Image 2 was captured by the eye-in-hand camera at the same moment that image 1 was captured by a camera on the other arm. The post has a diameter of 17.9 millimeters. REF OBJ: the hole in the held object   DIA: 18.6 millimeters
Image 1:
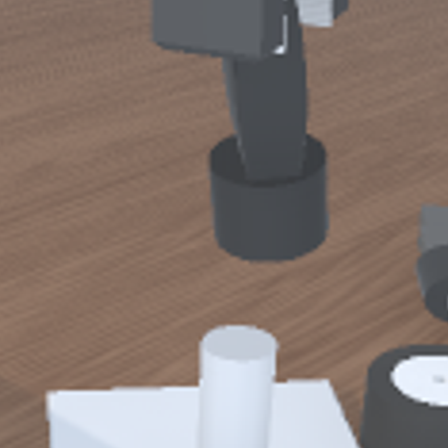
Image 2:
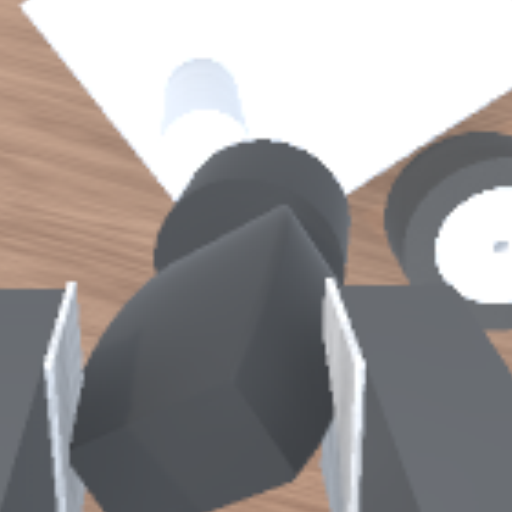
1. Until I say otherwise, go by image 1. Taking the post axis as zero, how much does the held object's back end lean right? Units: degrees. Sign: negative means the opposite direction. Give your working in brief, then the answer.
Leading end at (271, 230)
30 mm back along its center line: (265, 116)
If it were straight, that would be at (277, 106)
The difference has a component of 11.6 px left
At about 4.49 px/mm, that's 11.6 / 4.49 = 2.6 mm
Its back end leans asin(2.6 / 30) = 5° that way, so its leading end points right
Final answer: -5
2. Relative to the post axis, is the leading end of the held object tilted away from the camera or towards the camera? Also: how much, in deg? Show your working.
If it were straight, the held object would be seen about 67° from end-on
It's seen about 57° from end-on
Its back end leans 67 - 57 = 10° towards the camera, so its leading end points away from the camera
Final answer: 10° away
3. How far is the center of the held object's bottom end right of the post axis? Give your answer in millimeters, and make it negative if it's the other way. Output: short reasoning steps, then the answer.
Leading end at (271, 230), post at (239, 342)
Gap along the axis ≈ 26.1 mm
Pushed straight on, it lands at (265, 330)
Its miss has a component of 24.9 px right
Scale that way ≈ 4.17 px/mm
Offset = 24.9 / 4.17 = 6.0 mm
Final answer: 6.0
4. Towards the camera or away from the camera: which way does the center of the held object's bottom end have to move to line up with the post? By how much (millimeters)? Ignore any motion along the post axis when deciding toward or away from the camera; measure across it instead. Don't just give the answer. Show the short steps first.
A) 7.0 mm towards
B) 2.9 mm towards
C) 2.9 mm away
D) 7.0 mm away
Image 1: leading end at (271, 230), post at (239, 342)
Image 2: leading end at (263, 218), post at (205, 156)
Let g be the gap along the axis, d the offset away from image 1's camera, and s the offset to the right in image 1
s ≈ 6.0 mm
In image 1 it looks 26.3 mm out along the axis: 0.88 g + 0.47 d - 0.01 s = 26.3
In image 2 it looks 8.7 mm across the axis (right is positive): 0.94 d + 0.35 s = 8.7
Solving: g = 26.2 mm, d = 7.0 mm
Final answer: A
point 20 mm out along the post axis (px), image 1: (243, 265)
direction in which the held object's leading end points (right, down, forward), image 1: [0.15, 0.85, 0.51]
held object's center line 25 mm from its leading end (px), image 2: (240, 283)
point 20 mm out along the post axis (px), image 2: (207, 191)
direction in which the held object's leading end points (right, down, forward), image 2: [0.32, -0.32, 0.89]
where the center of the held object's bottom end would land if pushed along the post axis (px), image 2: (252, 168)
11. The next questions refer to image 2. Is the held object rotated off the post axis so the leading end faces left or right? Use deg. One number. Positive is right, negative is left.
12
